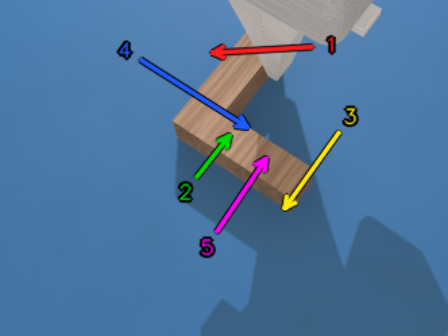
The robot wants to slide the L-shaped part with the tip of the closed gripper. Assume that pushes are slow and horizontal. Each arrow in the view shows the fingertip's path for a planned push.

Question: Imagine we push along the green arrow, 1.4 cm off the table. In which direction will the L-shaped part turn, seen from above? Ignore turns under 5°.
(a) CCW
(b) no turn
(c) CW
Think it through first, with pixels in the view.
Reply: The push goes from (196, 176) to (229, 135).
In the view, it goes mostly up.
The center of mass is at (241, 119).
The push's line passes through the center of mass.
Pushing up, through the center of mass, slides it with almost no turn.
Answer: b
